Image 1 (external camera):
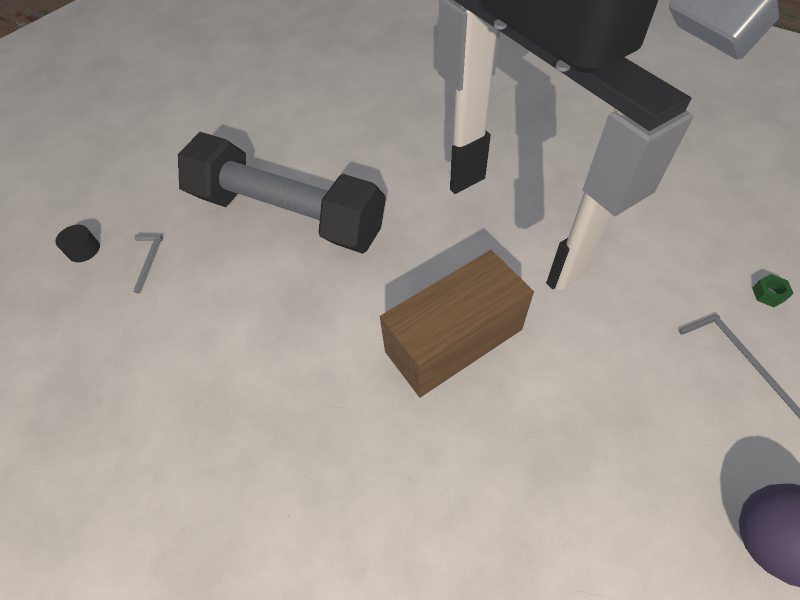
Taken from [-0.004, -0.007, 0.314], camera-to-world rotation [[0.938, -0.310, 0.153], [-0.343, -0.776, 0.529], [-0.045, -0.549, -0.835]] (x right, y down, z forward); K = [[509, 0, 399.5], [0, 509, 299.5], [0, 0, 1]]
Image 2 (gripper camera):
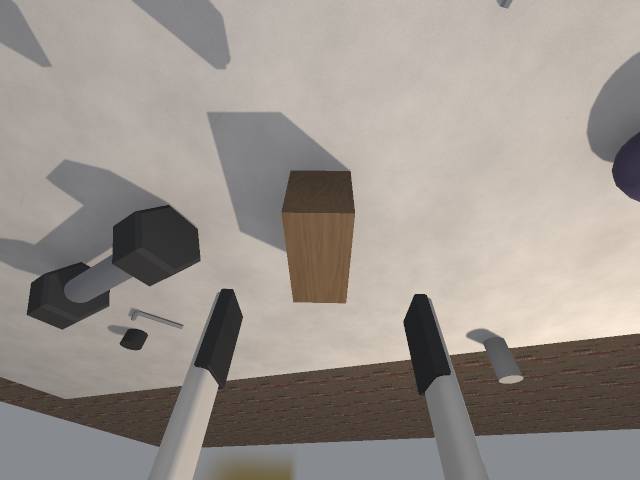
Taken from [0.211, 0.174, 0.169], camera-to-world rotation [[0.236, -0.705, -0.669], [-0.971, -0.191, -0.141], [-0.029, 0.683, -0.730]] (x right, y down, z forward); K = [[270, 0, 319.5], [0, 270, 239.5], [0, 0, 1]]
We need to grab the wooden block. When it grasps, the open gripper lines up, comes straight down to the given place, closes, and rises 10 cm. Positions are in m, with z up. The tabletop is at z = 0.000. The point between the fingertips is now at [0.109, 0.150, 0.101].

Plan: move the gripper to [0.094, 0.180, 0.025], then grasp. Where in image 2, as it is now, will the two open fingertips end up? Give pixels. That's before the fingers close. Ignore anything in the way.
[220, 212] and [332, 214]

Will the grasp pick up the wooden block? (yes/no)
no

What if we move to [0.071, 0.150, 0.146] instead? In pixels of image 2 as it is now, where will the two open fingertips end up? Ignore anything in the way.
[209, 444] and [390, 450]

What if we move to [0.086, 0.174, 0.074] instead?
[205, 278] and [340, 281]
